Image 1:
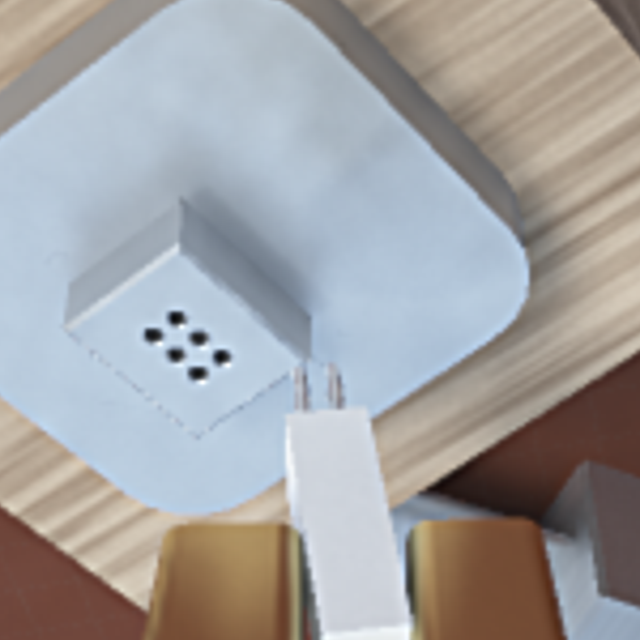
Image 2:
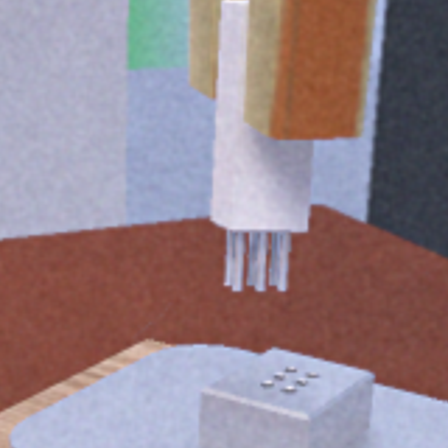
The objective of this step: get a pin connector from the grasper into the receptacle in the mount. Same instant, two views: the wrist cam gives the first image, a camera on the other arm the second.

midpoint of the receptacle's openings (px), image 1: [188, 347]
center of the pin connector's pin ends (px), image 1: [316, 394]
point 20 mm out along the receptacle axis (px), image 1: [175, 515]
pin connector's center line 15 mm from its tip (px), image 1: [341, 530]
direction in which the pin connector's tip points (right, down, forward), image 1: [-0.22, -0.69, 0.69]
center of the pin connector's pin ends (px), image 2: [255, 287]
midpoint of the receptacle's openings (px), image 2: [290, 379]
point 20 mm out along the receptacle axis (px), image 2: [303, 189]
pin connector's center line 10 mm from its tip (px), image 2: [261, 193]
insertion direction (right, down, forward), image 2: [-0.08, 0.89, 0.45]
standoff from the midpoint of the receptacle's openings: 7 mm
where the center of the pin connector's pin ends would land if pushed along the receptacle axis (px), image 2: [252, 346]
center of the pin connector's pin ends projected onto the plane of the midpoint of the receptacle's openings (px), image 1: [315, 342]
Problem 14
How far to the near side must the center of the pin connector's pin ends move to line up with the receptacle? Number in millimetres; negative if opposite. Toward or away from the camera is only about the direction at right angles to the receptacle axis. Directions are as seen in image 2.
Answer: 9
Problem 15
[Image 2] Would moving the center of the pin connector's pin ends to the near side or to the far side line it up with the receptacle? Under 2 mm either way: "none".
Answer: near side
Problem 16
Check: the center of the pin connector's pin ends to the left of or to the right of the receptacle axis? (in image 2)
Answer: left
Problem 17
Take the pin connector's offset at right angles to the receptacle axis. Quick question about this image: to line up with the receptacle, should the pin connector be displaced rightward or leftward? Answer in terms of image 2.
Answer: It should be displaced rightward.
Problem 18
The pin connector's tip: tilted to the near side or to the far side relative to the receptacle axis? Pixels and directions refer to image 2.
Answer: near side
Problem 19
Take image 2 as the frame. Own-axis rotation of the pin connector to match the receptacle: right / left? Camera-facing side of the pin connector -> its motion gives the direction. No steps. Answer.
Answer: right
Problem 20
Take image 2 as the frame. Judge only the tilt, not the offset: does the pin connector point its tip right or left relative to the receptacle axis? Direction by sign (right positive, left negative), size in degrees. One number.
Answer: 0
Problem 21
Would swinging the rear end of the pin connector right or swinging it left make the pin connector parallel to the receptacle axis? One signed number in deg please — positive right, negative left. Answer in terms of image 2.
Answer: 0
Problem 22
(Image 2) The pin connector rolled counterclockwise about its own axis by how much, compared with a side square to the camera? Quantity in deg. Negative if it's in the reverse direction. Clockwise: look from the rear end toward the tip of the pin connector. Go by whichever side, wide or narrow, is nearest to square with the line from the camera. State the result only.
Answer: 22
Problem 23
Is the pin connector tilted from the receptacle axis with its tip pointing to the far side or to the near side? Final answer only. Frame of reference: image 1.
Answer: near side
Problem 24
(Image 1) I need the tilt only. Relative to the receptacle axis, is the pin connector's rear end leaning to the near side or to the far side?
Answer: far side
